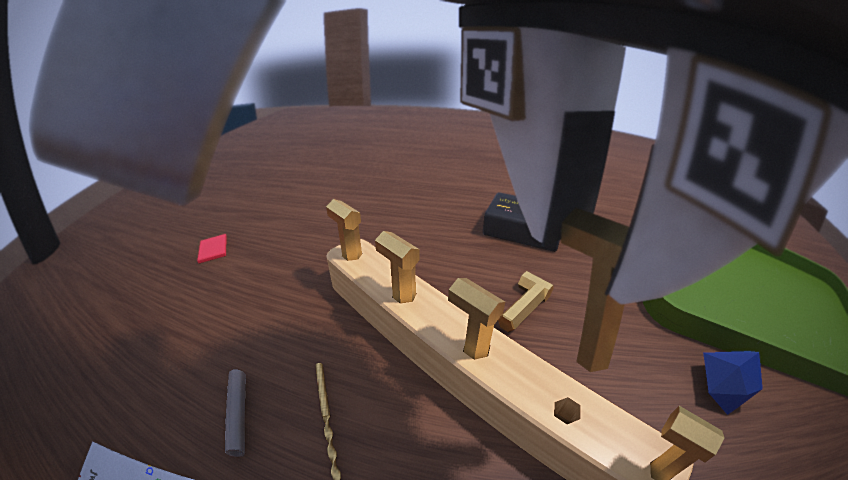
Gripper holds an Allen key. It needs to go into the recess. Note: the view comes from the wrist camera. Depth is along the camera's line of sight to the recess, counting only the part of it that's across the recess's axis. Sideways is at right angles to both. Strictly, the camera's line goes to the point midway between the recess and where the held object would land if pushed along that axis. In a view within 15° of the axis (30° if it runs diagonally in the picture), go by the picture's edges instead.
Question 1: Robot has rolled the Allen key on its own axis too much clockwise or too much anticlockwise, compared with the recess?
clockwise
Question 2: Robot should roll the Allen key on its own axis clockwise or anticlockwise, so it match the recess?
anticlockwise
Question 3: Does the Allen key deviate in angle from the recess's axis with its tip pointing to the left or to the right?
Right
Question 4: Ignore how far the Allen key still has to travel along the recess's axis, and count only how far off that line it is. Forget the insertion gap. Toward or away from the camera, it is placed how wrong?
Too much toward the camera
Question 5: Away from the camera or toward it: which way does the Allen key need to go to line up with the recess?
away
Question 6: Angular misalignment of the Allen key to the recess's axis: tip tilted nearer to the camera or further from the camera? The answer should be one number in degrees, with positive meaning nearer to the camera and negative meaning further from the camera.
+0.6
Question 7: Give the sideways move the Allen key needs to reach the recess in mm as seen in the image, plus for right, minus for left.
+1 mm
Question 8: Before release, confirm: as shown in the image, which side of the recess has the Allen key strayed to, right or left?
Left
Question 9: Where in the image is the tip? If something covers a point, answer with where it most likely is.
[593, 360]
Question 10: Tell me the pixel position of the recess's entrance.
[567, 410]
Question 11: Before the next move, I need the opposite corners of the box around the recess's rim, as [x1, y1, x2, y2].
[553, 397, 580, 423]
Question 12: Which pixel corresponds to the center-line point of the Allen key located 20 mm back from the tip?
[607, 295]
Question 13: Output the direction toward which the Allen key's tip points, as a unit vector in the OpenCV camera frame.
[0.13, 0.90, 0.42]
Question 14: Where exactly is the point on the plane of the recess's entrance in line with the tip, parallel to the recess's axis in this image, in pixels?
[560, 414]
